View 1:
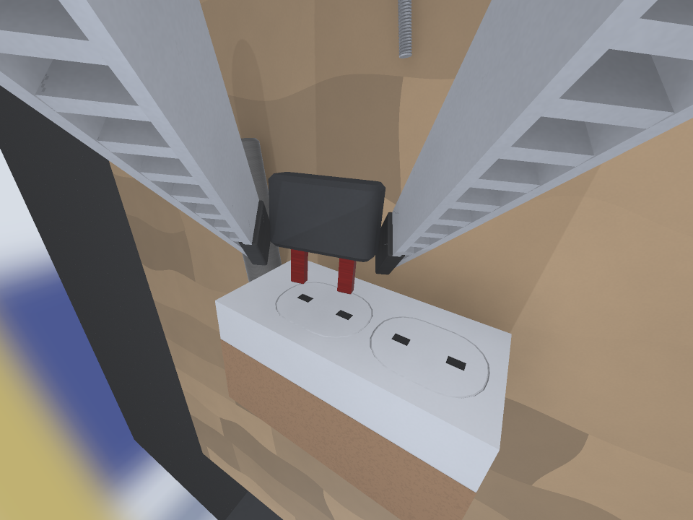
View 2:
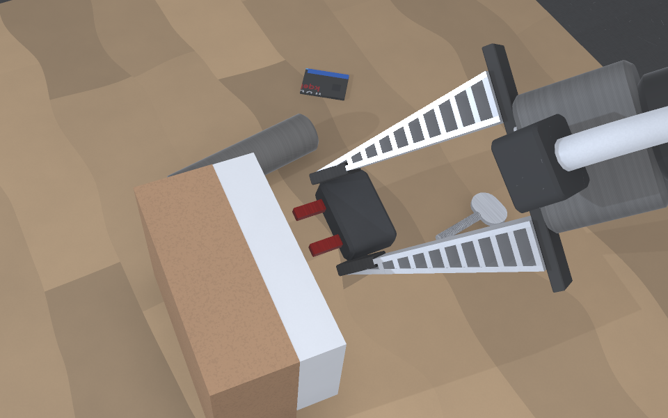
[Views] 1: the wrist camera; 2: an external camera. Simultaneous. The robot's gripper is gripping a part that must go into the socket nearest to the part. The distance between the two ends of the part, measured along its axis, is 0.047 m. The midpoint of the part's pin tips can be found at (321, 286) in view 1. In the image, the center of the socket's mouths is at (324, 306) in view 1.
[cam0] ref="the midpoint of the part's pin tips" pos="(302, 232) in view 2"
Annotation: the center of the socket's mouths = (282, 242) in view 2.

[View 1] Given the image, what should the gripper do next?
Tilt the part's rear end 4.7° towards the camera, pivoting on its leading end. Turn it 12.7° clockwise, as seen from its rear end. Shift the part 1.5 mm right and 1.5 mm away from the camera. Then guide it straight in.
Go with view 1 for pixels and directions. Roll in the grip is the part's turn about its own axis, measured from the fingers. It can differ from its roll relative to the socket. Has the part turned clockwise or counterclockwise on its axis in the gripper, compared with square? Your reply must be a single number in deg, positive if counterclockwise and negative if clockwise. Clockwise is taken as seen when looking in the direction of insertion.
-20.0
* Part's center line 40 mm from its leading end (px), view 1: (326, 195)
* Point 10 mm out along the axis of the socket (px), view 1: (325, 288)
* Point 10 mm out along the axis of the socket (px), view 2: (300, 236)
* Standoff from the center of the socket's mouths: 11.6 mm
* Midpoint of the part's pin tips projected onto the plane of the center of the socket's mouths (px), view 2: (282, 239)
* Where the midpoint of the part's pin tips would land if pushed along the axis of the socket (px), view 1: (320, 307)
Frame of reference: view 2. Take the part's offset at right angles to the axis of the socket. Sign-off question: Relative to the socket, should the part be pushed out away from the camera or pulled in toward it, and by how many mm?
Out away from the camera, 1.5 mm
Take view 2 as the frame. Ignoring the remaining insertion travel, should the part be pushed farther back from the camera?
Yes.
